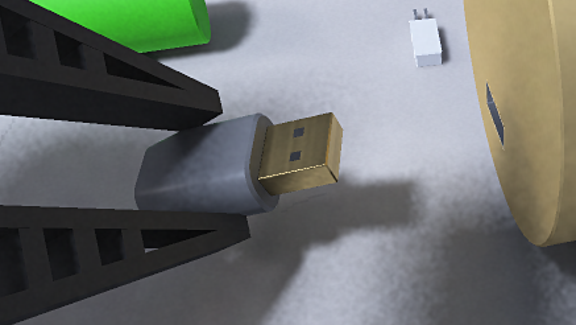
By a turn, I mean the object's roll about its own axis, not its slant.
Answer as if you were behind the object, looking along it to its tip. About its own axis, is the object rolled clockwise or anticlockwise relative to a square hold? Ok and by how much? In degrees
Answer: anticlockwise, 30 deg
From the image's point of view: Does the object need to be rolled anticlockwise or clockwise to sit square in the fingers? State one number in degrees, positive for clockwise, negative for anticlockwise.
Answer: -30
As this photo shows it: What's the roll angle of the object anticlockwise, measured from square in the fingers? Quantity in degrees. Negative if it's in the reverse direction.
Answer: -30
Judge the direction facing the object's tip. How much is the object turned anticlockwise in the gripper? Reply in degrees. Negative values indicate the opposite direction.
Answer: -30
